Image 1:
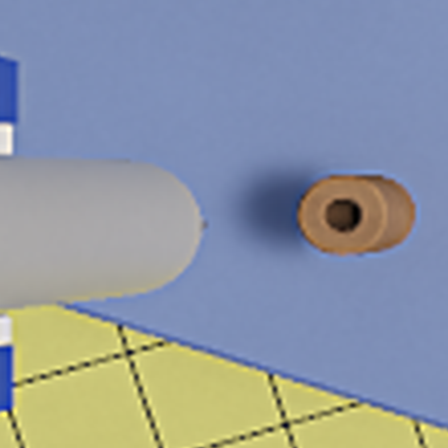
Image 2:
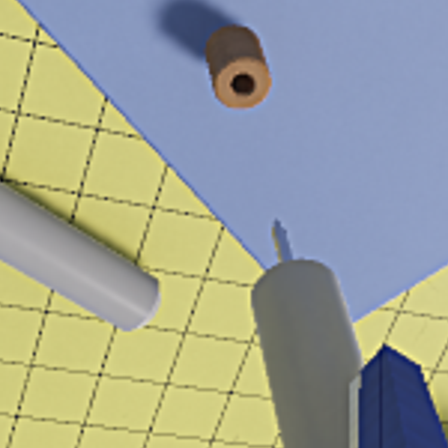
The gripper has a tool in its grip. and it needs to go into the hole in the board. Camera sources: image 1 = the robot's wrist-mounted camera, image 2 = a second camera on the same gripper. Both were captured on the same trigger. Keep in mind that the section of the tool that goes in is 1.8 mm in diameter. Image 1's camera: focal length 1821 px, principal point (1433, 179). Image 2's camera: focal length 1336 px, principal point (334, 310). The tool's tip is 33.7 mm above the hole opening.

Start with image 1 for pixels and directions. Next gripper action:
It's lined up and straight, so slide it straight in.
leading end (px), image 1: (205, 223)
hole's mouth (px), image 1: (341, 215)
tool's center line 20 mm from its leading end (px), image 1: (97, 228)
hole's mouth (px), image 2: (242, 85)
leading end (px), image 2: (275, 219)
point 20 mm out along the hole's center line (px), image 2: (263, 159)
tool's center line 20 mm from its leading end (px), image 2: (302, 321)
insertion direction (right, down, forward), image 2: [-0.19, -0.62, 0.76]
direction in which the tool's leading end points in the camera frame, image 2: [-0.18, -0.62, 0.76]
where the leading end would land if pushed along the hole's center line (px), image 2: (239, 85)
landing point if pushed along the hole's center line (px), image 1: (337, 217)
